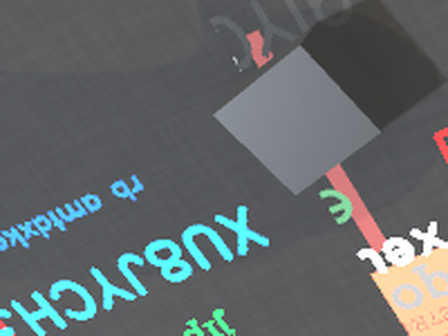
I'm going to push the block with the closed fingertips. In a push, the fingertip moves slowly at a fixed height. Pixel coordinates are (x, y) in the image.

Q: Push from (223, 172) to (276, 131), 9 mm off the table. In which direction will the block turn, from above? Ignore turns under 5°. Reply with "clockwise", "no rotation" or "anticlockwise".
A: no rotation
